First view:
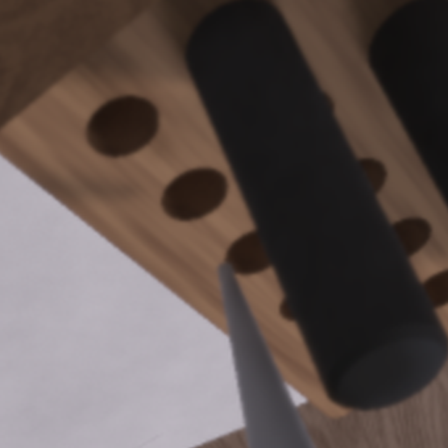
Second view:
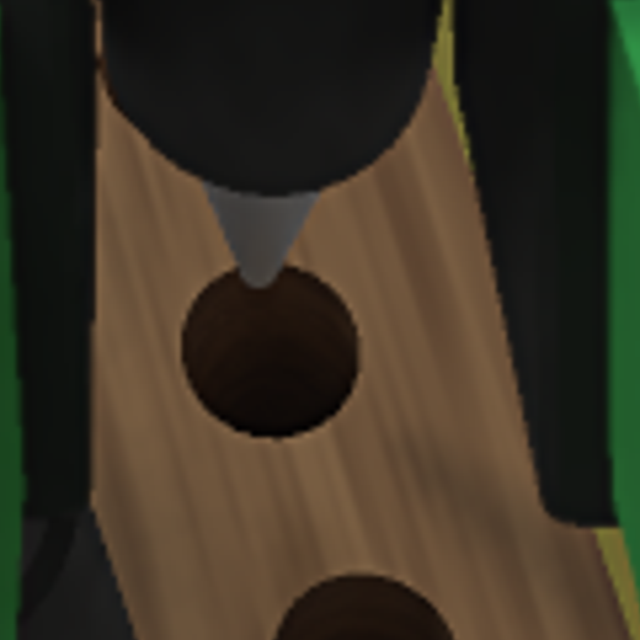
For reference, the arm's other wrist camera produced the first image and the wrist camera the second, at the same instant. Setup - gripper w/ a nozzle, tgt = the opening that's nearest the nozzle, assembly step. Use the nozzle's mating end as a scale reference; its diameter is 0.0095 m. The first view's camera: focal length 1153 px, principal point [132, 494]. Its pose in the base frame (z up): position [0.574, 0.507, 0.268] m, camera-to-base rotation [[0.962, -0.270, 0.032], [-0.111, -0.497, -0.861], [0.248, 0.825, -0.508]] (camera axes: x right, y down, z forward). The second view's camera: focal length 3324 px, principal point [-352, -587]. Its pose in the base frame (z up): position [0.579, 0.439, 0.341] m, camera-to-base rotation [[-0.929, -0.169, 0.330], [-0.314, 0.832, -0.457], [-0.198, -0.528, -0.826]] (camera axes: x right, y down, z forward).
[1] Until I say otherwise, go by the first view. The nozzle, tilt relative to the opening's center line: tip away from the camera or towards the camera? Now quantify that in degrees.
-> 5 deg away
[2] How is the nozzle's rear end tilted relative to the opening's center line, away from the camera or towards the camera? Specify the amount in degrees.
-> 5 deg towards
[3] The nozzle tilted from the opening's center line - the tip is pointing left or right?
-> Right
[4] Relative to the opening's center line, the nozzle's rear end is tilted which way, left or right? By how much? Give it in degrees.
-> 3 deg left
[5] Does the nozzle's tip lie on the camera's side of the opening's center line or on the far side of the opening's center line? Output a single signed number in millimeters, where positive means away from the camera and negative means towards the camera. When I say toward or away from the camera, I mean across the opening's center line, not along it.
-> 0.0
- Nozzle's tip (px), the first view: [224, 267]
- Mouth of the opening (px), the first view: [194, 194]
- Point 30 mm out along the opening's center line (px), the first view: [260, 358]
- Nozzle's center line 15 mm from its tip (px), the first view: [249, 349]
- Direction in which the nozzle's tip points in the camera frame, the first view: [-0.17, -0.80, 0.58]
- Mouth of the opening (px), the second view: [270, 349]
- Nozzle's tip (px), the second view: [258, 269]
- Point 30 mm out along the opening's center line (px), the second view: [243, 165]
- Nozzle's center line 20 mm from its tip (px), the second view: [261, 175]
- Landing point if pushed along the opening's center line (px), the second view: [269, 349]
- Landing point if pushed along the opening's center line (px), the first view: [194, 194]
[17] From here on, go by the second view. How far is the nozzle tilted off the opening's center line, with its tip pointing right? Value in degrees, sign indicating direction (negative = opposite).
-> -2
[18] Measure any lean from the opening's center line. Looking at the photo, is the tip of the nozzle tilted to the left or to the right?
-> To the left.
